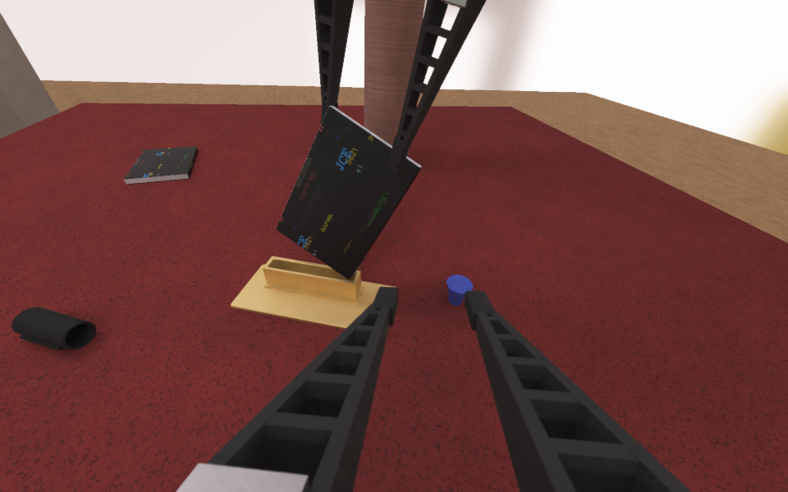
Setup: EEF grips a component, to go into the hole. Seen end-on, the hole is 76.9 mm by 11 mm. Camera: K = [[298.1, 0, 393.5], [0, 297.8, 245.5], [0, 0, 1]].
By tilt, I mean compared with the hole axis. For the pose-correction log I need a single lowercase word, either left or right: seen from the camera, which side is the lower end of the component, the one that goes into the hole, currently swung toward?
left
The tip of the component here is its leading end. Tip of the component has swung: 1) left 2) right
1
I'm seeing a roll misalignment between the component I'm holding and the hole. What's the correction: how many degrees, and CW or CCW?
9.9° CCW
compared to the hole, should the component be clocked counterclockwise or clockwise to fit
counterclockwise
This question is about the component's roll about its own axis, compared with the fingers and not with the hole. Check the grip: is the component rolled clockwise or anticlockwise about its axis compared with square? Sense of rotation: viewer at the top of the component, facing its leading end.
anticlockwise
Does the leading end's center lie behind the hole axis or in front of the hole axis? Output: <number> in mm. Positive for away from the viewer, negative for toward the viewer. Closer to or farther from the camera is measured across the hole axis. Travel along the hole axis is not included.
1.3
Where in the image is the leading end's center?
[314, 253]
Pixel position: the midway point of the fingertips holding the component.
[359, 148]
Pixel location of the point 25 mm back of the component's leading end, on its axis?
[326, 230]
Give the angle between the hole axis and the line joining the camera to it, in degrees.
48.0 degrees
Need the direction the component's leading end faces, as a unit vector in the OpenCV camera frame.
[-0.51, 0.75, 0.43]
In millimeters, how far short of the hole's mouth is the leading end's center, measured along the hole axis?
16.8 mm
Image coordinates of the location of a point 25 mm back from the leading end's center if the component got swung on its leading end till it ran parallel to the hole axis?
[311, 228]
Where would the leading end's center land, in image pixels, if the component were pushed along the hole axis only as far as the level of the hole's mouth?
[316, 267]
